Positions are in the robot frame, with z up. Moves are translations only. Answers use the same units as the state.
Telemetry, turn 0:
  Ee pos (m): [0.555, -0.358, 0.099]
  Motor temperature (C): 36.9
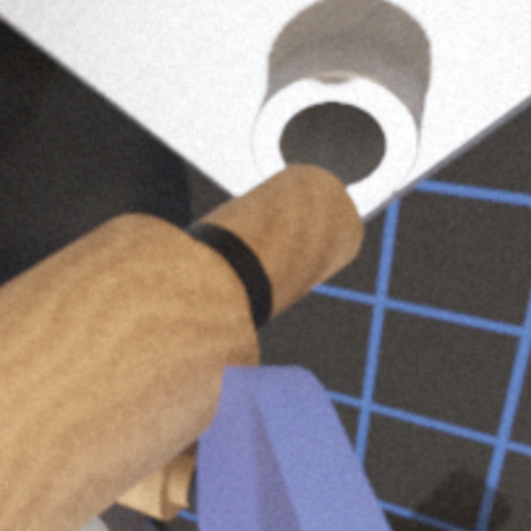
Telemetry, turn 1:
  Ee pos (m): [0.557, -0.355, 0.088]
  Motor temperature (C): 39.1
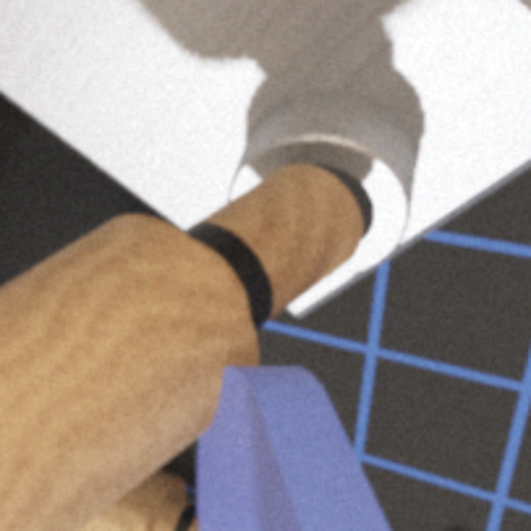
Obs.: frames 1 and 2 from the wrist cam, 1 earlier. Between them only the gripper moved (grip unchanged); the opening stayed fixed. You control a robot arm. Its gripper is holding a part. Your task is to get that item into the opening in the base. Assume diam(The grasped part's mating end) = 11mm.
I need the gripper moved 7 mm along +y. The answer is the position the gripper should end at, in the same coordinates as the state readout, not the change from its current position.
[0.557, -0.348, 0.088]
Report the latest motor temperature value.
39.1 C
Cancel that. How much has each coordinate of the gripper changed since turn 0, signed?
[0.002, 0.003, -0.011]
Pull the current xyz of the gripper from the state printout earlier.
[0.557, -0.355, 0.088]
